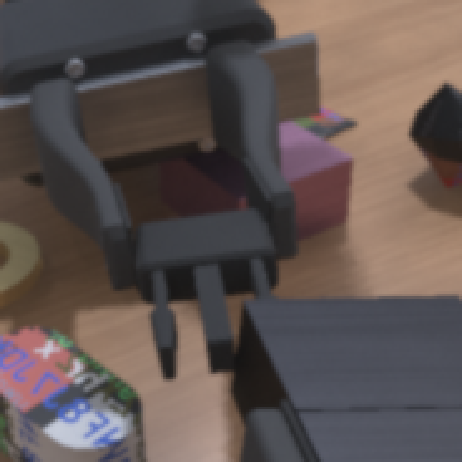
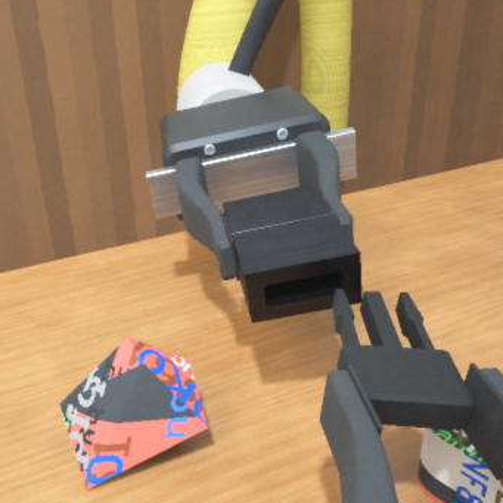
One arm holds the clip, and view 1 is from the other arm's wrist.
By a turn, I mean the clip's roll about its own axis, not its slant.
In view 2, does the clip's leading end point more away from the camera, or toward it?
Away
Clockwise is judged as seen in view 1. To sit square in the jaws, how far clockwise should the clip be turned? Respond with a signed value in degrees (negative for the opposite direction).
0
